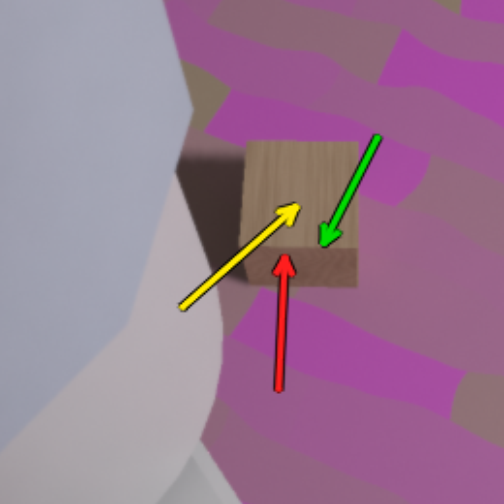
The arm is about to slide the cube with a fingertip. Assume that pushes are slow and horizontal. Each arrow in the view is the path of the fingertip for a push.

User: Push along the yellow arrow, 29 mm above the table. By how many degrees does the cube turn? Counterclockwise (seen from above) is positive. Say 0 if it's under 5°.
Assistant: 0
